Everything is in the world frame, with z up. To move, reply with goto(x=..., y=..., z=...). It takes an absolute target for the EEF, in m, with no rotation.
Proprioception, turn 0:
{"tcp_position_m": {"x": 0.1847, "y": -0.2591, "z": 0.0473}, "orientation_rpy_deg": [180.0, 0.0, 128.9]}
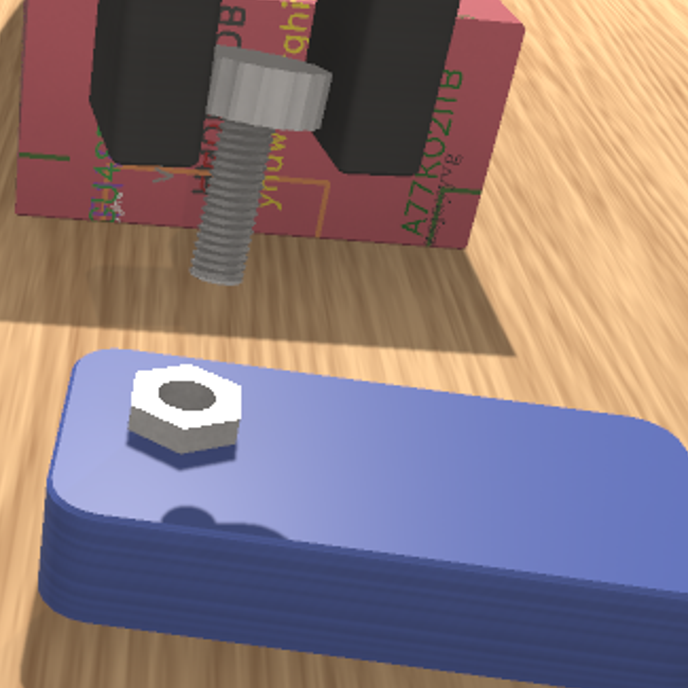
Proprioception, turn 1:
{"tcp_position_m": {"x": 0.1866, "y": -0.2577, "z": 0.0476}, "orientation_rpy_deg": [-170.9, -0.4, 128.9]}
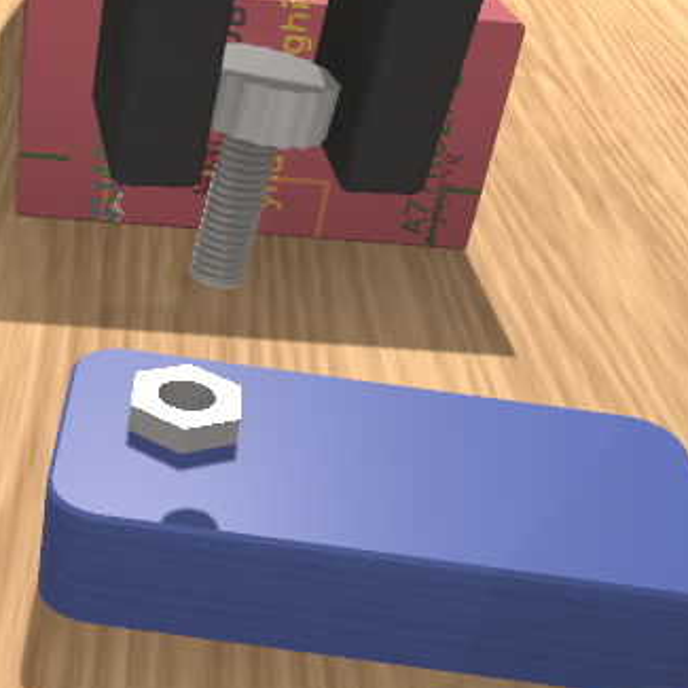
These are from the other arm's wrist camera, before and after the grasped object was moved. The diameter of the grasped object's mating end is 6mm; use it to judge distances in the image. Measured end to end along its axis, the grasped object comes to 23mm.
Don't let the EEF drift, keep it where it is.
goto(x=0.1866, y=-0.2577, z=0.0476)
